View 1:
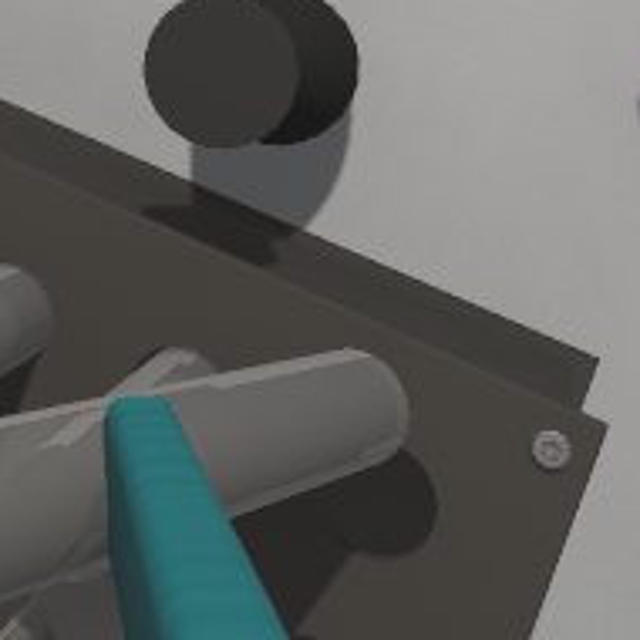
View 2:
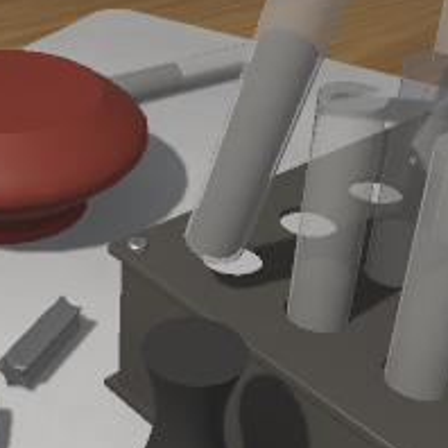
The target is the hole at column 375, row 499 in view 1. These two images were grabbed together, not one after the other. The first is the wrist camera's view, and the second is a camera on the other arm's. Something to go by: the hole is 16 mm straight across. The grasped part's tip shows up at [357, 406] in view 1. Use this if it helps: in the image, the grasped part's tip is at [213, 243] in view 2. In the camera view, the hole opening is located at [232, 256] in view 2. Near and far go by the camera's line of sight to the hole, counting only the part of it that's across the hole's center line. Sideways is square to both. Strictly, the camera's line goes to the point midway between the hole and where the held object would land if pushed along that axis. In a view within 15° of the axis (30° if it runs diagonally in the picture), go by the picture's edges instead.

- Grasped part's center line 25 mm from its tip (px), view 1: [276, 429]
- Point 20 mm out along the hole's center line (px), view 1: [358, 544]
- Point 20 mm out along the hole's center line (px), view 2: [239, 187]
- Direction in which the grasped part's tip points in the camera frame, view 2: [-0.22, 0.71, 0.67]
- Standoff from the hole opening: 12 mm
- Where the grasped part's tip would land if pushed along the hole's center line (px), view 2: [209, 286]
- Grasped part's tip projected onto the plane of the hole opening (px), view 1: [367, 386]
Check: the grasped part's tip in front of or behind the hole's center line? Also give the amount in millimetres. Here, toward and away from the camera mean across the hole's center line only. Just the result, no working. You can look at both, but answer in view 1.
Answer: 13 mm in front
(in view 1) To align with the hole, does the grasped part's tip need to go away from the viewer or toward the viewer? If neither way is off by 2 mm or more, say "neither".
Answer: Away
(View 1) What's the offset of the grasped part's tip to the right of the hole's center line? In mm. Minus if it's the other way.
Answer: -7
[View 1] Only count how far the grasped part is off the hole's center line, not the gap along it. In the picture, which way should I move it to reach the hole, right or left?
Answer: right
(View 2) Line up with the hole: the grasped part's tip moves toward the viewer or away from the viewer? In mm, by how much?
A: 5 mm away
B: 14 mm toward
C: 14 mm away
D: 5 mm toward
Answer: C
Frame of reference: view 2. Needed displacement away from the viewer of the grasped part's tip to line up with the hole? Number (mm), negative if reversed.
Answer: 14
